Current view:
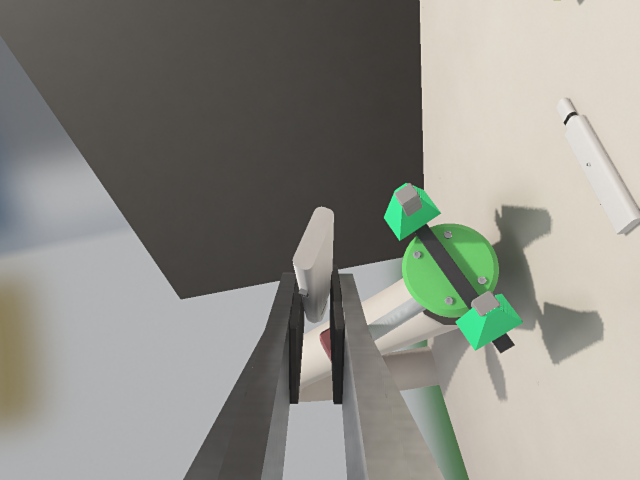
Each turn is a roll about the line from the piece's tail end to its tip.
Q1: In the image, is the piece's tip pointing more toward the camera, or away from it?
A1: Away
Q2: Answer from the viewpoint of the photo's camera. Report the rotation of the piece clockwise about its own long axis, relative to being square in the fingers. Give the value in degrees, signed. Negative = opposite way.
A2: 21
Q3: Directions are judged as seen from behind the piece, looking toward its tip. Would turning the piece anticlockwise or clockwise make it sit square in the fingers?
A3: Anticlockwise
